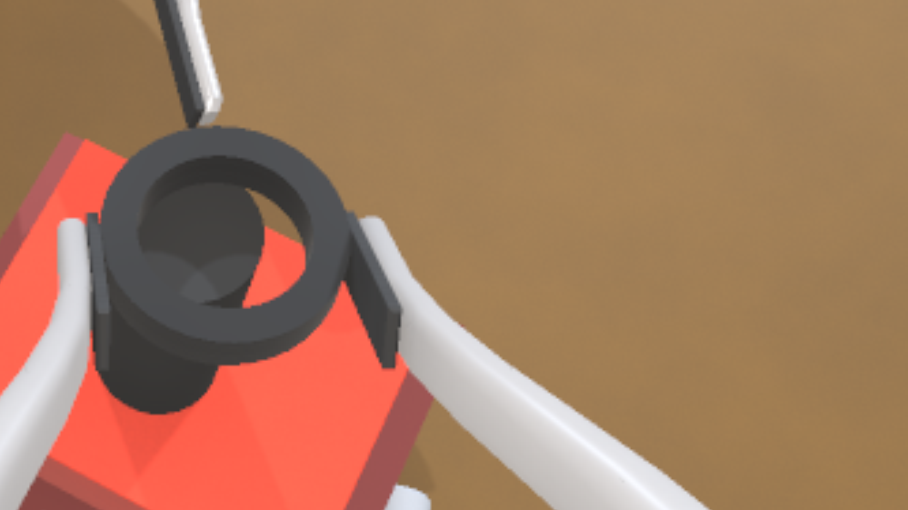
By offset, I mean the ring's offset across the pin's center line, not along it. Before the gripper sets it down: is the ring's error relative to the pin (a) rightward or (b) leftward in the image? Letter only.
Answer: a
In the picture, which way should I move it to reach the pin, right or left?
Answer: left
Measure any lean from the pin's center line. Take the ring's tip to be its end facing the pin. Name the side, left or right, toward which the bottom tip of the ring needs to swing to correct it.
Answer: left
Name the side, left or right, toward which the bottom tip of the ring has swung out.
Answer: right
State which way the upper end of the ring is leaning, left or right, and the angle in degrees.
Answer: Left, 3 degrees
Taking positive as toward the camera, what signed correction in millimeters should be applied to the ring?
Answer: -3.1 mm
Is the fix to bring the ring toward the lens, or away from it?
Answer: Away from the lens, 3.1 mm.
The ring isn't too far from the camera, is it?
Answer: No, it isn't.
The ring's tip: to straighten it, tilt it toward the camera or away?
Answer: Away, by 6°.
